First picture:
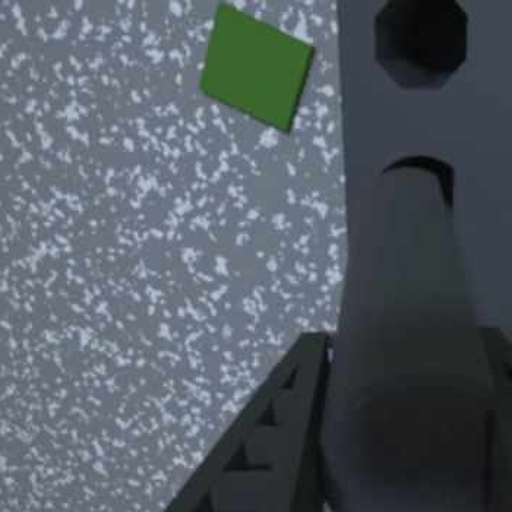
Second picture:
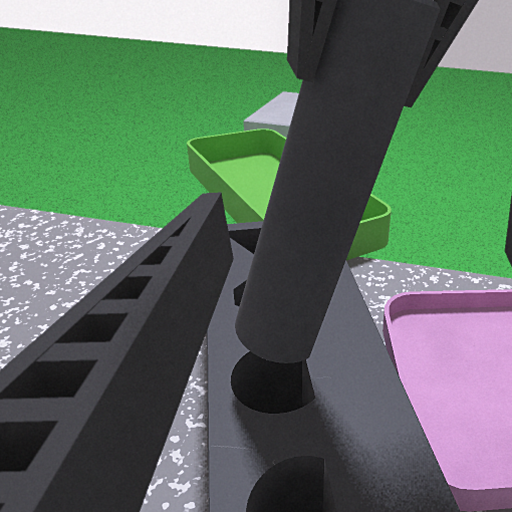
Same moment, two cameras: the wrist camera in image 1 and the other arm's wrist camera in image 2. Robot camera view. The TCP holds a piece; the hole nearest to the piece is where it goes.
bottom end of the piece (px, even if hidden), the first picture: x=407, y=219
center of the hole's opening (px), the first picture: x=420, y=211
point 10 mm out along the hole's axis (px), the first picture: x=413, y=218
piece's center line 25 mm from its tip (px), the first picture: x=409, y=247
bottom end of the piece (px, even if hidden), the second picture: x=278, y=332
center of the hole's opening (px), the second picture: x=279, y=374
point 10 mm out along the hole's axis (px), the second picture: x=278, y=353
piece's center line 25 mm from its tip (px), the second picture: x=297, y=275
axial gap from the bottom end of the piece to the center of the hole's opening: 18.5 mm
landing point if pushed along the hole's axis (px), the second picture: x=279, y=371
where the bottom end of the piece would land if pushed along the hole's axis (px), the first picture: x=420, y=206

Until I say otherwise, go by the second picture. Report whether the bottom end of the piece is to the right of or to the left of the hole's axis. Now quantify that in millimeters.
0.0 mm

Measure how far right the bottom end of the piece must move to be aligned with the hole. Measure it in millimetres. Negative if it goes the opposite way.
0.0

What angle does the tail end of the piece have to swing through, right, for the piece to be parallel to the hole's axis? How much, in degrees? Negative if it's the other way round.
-15

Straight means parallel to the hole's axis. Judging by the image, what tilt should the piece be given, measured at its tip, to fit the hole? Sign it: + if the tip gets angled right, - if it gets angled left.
15°

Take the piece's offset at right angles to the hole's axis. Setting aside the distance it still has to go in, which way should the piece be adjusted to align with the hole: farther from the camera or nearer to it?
Nearer
